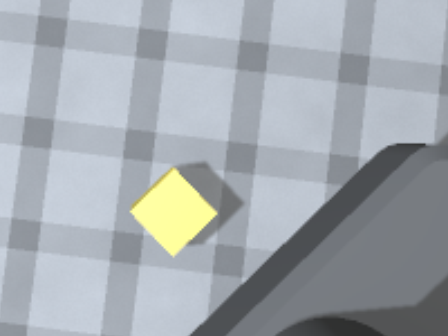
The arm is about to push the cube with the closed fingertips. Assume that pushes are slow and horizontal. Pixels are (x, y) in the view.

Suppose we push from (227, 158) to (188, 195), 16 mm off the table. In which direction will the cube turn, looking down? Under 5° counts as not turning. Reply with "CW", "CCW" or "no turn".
no turn
